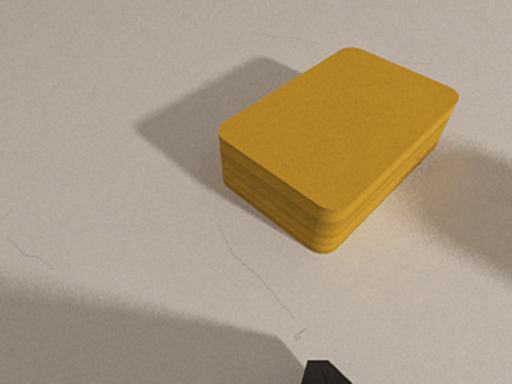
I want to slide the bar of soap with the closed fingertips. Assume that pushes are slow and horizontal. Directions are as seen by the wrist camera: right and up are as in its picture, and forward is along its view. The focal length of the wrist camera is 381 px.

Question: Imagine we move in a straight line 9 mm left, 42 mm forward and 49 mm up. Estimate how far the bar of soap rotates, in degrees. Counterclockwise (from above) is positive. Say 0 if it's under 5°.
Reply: -10

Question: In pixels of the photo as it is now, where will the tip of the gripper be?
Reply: (277, 197)

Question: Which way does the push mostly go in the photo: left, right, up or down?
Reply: up

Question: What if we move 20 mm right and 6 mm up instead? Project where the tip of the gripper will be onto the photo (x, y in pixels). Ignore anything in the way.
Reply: (385, 349)
